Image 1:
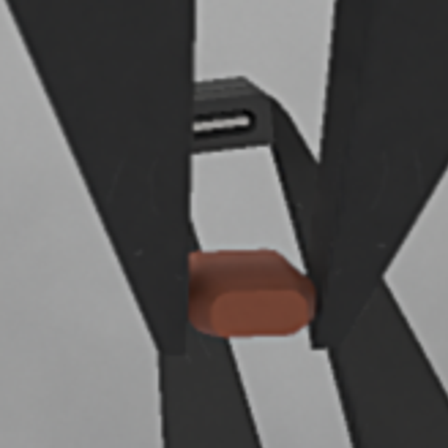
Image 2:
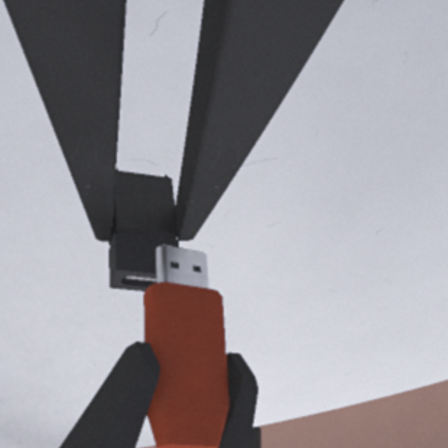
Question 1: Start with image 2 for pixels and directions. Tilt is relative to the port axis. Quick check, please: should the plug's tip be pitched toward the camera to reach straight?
No
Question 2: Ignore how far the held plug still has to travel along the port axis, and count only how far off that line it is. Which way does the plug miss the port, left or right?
right
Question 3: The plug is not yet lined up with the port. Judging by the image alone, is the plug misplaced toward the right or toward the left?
Toward the right
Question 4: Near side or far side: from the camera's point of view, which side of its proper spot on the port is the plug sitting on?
Near side
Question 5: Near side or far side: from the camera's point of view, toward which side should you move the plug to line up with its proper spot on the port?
Far side
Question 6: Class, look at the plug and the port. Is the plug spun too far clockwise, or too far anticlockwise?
clockwise
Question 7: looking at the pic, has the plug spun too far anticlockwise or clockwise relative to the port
clockwise
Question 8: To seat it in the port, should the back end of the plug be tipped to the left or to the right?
right
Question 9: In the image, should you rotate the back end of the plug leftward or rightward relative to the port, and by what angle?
Rightward, 2.6°
